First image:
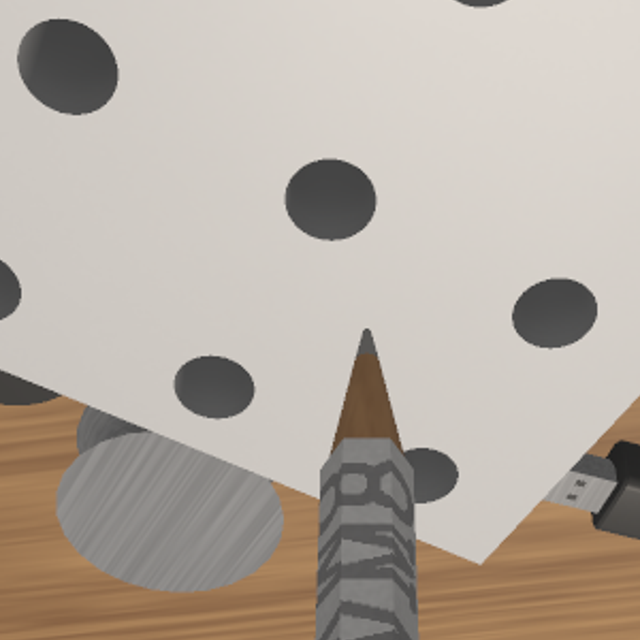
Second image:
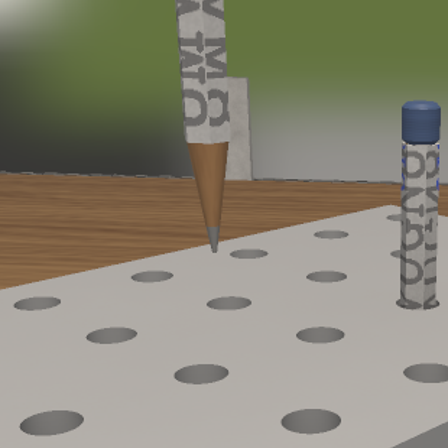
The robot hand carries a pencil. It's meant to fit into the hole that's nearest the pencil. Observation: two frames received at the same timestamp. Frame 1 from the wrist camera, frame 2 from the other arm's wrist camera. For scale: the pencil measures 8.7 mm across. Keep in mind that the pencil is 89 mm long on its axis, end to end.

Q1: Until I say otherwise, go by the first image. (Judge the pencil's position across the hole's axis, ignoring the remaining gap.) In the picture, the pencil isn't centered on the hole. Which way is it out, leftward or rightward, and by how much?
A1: Rightward, 4.2 mm
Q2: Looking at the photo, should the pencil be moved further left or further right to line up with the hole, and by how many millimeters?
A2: Further left, 4.2 mm
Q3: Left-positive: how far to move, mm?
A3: 4.2 mm
